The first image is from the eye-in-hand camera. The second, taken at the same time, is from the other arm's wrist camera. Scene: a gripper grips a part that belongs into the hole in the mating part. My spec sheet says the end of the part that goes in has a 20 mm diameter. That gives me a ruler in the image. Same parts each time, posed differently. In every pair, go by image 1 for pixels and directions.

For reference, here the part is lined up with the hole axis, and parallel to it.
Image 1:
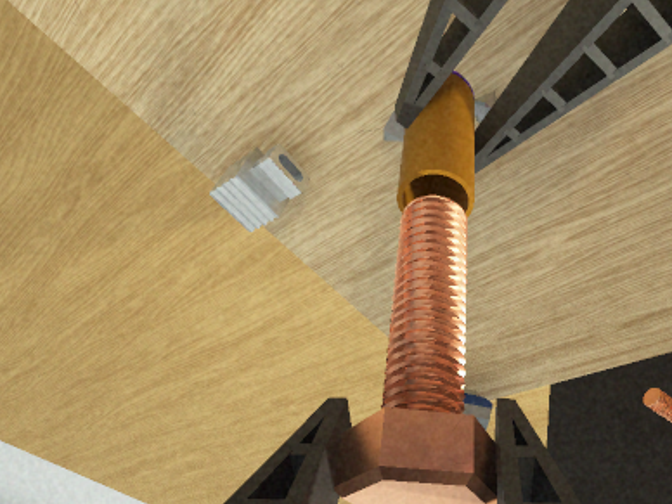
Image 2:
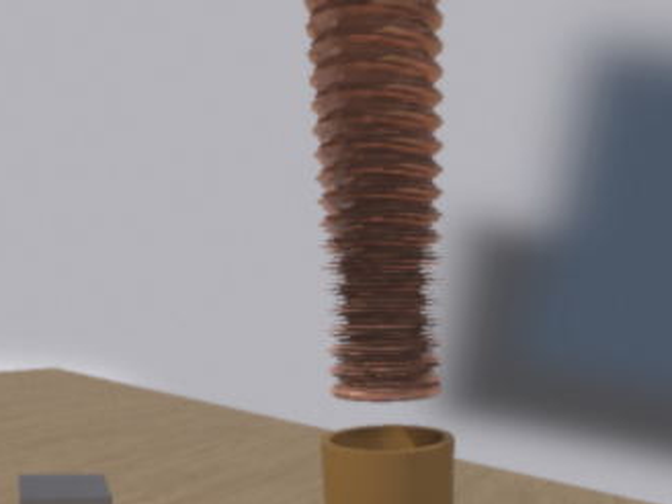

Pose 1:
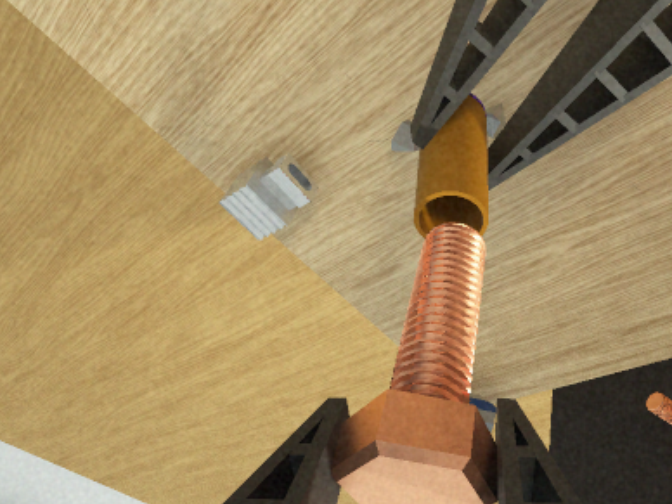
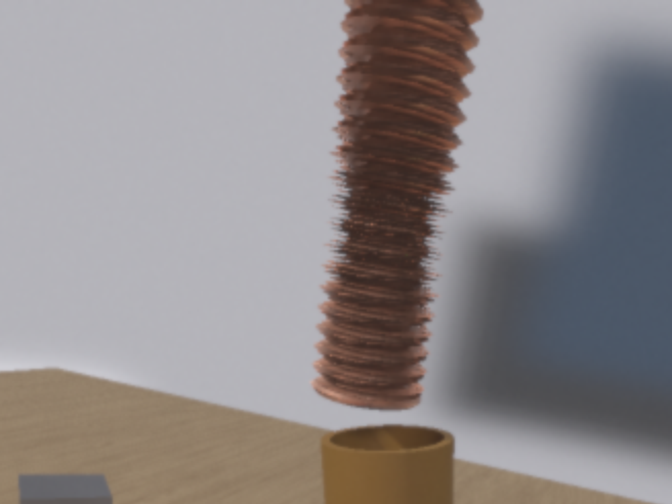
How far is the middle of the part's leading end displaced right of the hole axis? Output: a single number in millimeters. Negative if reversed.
+1.4

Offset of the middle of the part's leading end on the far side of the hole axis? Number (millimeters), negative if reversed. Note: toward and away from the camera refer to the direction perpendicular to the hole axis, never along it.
+4.2

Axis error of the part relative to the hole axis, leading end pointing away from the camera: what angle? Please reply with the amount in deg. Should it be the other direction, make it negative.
+10

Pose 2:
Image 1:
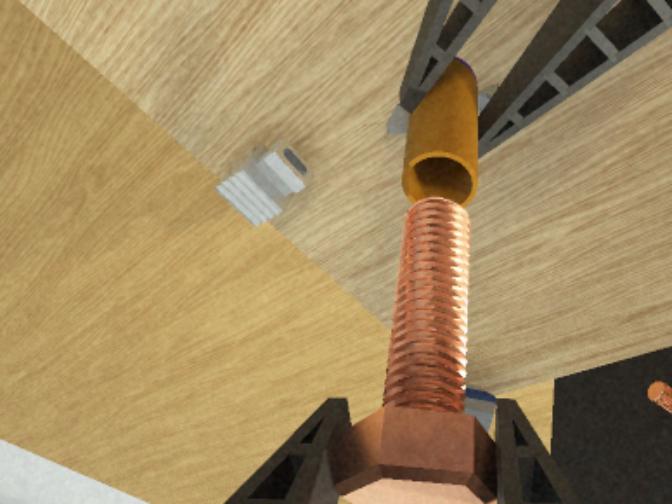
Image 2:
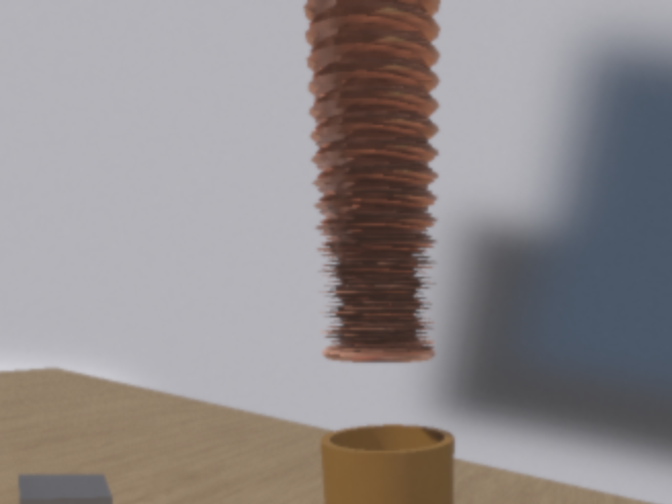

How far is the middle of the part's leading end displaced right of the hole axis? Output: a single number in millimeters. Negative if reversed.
-0.1

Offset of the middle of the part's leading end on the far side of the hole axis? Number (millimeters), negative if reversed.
+2.2

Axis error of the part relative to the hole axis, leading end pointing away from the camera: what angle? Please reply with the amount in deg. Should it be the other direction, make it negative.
0
